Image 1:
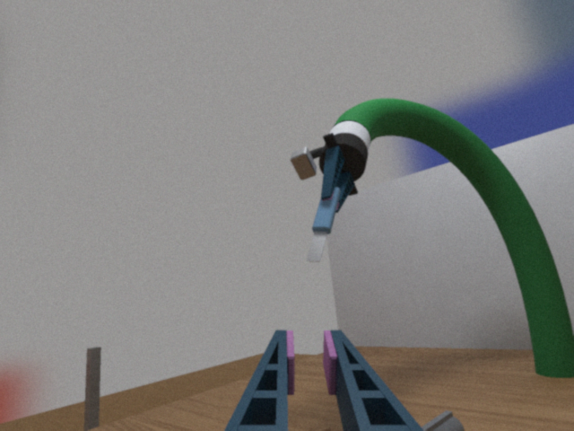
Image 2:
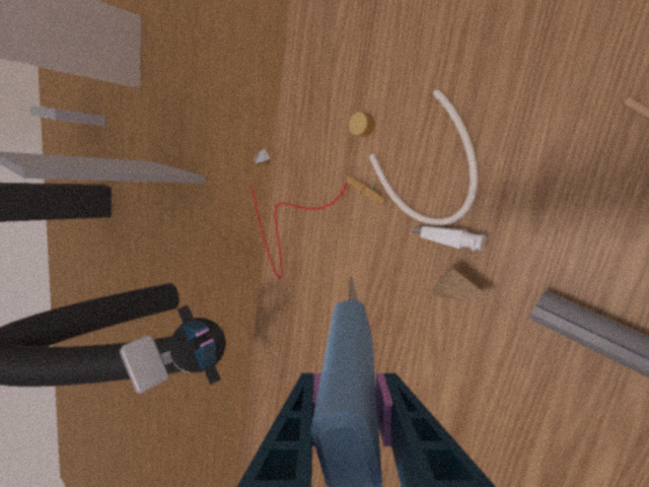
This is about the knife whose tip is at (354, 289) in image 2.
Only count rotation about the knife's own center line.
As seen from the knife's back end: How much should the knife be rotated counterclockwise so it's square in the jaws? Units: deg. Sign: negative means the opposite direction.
-14
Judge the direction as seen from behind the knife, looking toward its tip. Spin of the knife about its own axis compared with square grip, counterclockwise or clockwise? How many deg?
counterclockwise, 14°
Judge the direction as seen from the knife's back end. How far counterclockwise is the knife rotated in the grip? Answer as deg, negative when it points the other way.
14
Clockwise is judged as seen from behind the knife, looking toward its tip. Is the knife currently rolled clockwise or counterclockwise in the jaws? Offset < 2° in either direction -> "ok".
counterclockwise
